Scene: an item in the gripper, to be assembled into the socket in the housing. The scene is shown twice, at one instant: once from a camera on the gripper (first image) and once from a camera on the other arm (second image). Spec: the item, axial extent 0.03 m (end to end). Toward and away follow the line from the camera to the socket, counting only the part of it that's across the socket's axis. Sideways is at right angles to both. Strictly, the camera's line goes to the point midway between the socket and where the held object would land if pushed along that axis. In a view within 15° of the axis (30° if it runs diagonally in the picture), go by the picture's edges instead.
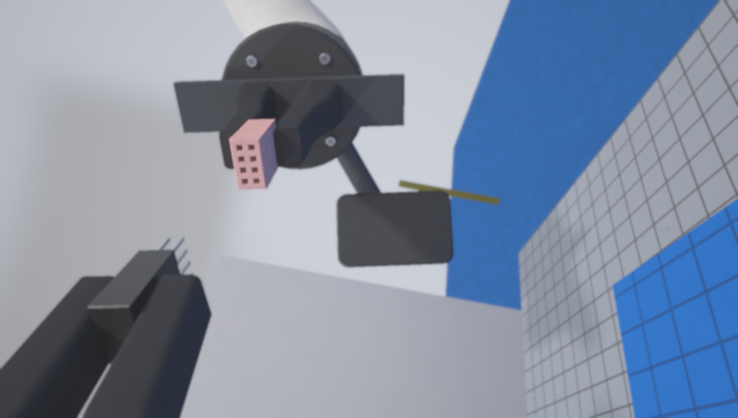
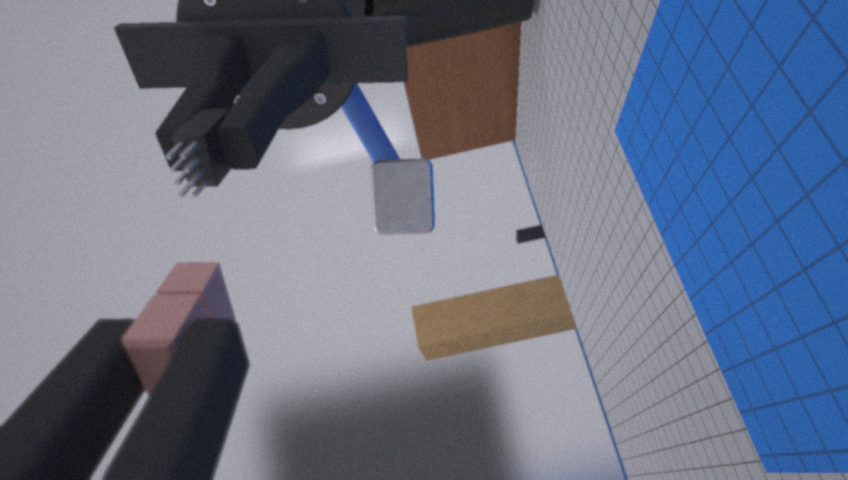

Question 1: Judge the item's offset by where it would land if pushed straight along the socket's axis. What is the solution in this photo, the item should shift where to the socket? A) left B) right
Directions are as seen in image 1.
B

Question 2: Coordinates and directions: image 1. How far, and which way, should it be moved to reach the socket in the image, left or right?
12.4 mm right

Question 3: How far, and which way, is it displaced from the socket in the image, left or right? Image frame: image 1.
12.4 mm left

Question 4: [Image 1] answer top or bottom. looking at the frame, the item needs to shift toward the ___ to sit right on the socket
top

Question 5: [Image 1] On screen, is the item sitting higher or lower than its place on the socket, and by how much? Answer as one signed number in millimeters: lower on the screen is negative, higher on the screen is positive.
-14.8 mm

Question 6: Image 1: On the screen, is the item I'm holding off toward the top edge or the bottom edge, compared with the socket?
bottom
